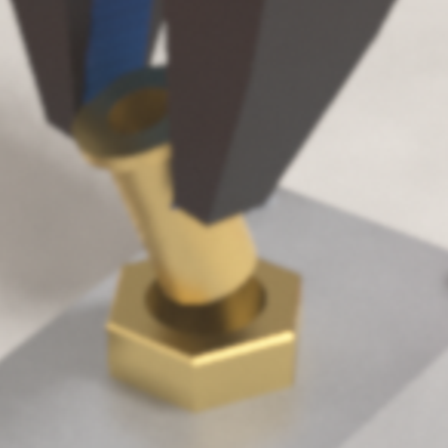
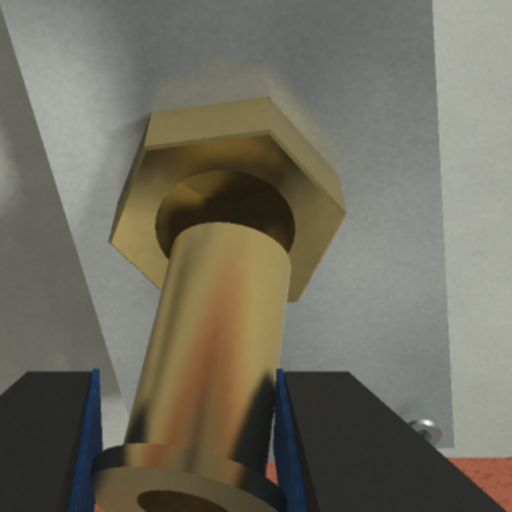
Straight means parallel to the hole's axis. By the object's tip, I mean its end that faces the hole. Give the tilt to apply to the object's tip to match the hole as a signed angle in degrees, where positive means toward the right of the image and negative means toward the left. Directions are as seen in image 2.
-8°

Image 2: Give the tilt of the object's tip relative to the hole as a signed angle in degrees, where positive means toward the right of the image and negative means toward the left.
+8°

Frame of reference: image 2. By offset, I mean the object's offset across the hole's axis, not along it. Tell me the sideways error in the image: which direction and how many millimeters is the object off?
Right, 1 mm

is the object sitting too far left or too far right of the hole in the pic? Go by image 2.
too far right

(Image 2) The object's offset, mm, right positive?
1 mm

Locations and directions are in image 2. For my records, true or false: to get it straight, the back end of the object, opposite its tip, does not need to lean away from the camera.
True
